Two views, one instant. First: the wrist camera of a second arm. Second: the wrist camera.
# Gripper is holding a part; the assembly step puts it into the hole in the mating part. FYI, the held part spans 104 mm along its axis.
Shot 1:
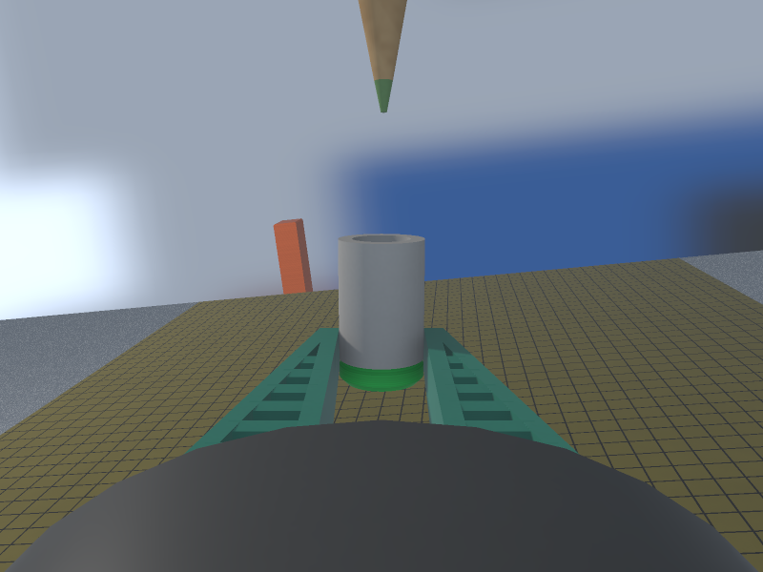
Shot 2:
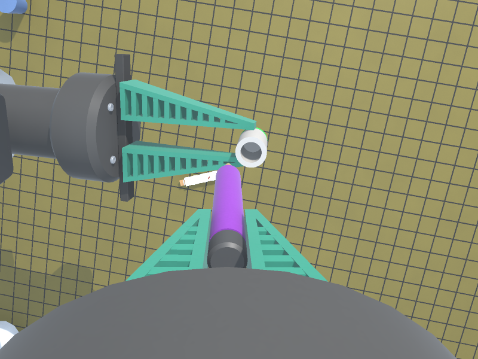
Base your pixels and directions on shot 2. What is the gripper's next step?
Swing the part's rear end 6° left, pivoting on its leading end. Shift the part 10.7 mm right. Then push it straight in.
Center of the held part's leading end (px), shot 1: [383, 112]
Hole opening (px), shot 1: [381, 238]
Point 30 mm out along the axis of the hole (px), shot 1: [381, 89]
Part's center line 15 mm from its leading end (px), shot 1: [382, 29]
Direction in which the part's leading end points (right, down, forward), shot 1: [0.01, 1.00, 0.09]
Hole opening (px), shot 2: [251, 152]
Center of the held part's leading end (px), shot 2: [228, 163]
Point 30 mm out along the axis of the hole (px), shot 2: [248, 167]
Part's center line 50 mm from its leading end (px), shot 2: [227, 196]
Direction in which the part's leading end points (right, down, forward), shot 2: [-0.02, -0.31, 0.95]
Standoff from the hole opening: 24.9 mm
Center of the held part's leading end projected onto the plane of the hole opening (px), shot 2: [232, 151]
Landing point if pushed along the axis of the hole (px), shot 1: [383, 245]
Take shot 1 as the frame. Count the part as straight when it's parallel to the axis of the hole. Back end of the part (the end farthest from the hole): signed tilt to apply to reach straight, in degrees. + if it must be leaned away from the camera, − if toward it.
-6°
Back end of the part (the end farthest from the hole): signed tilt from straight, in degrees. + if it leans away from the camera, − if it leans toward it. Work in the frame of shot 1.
6°
